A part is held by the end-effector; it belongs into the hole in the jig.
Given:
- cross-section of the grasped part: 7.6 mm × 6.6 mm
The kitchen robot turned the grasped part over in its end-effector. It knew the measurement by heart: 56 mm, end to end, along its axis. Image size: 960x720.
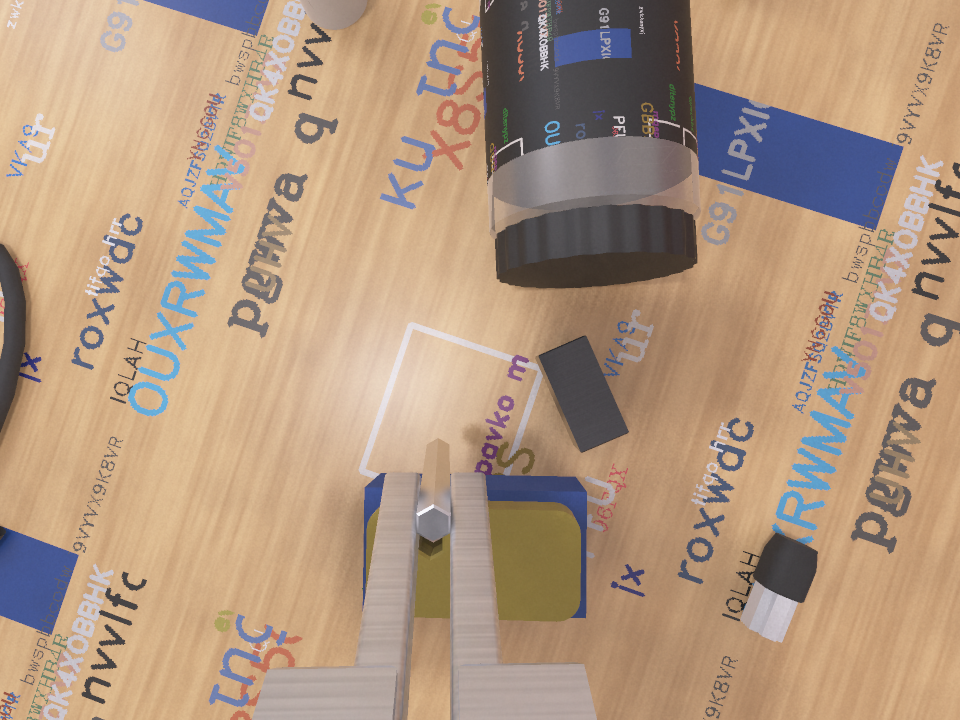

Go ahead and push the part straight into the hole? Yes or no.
No. Tilt the part's rear end 5° to the left and 6° toward the top of the picture, pivoting on its leading end. Shift the part 2.5 mm to the left and 27.8 mm toward the bottom of the picture. Then slide it straight in.

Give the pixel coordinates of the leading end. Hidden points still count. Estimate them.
(438, 450)

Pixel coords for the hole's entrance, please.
(430, 543)

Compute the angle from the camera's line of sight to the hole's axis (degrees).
19°

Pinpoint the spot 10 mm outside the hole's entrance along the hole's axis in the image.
(425, 554)

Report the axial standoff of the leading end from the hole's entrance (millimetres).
2.3 mm

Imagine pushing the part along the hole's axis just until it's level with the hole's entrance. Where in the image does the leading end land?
(438, 449)
